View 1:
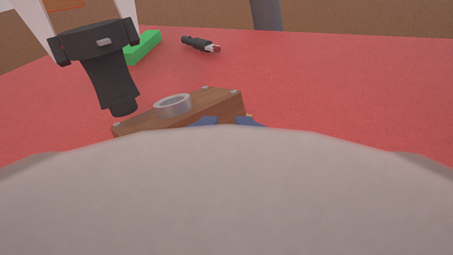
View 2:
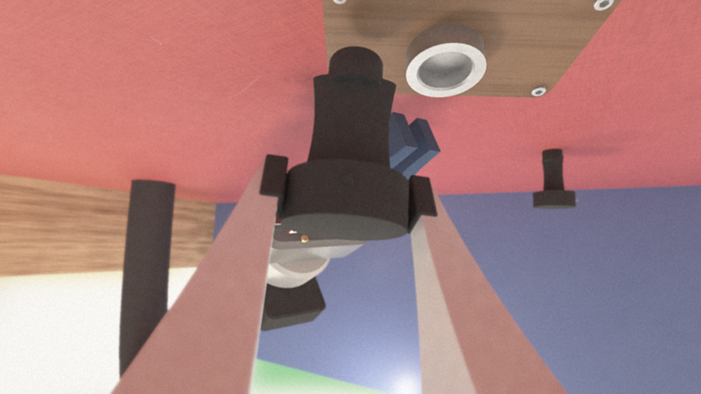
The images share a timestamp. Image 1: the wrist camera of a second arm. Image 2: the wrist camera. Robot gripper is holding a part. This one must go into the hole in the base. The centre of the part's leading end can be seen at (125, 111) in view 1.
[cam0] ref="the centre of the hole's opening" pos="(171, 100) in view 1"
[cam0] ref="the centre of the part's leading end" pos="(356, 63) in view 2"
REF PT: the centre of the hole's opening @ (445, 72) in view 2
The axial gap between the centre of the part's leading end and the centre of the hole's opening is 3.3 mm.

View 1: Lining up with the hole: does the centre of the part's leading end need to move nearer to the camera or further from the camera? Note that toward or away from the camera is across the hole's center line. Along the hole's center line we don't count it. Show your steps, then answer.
View 1: tip at (125, 111), hole at (171, 100)
View 2: tip at (356, 63), hole at (445, 72)
Let g be the gap along the axis, d the offset away from view 1's camera, and s the offset to the right in view 1
s ≈ -32.1 mm
In view 1 it looks 1.9 mm out along the axis: 0.97 g + 0.25 d + 0.02 s = 1.9
In view 2 it looks -7.5 mm out along the axis: 0.76 g - 0.54 d + 0.36 s = -7.5
Solving: g = 3.3 mm, d = -2.8 mm
=> Further

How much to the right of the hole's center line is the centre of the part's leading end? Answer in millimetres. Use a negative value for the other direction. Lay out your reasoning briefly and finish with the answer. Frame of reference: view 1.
Tip at (125, 111), hole at (171, 100)
Gap along the axis ≈ 3.3 mm
Pushed straight in, it lands at (127, 115)
Its miss has a component of 46.9 px to the left
Scale that way ≈ 1.46 px/mm
Offset = 46.9 / 1.46 = 32.1 mm
=> -32.1

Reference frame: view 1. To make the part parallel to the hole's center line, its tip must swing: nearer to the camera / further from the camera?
Nearer
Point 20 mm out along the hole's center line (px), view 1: (162, 73)
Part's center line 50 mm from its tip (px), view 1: (94, 37)
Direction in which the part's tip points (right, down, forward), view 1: [0.20, 0.86, 0.48]
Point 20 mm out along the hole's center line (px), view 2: (449, 120)
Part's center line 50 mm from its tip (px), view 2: (345, 208)
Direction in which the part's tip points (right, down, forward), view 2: [0.07, -0.96, 0.28]
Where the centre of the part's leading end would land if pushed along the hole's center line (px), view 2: (356, 55)

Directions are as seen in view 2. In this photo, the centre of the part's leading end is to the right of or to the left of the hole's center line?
Left

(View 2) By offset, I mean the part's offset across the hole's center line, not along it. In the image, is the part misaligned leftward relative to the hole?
Yes
